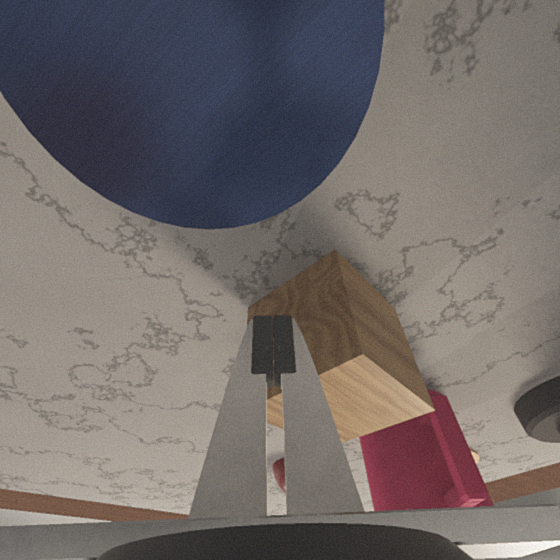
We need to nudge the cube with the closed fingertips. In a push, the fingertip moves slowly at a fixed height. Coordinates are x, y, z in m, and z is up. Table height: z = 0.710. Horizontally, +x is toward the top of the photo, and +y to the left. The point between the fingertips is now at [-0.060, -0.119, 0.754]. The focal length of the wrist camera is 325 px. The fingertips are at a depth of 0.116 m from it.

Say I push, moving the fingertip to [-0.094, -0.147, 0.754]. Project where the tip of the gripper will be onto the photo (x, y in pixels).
[339, 372]

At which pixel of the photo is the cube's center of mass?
[330, 352]

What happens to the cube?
It slides, and turns clockwise by about 25° (seen from above).

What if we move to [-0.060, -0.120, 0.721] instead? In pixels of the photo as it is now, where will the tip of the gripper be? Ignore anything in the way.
[272, 262]

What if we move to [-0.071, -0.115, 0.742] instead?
[261, 316]

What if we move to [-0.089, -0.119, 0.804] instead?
[276, 509]
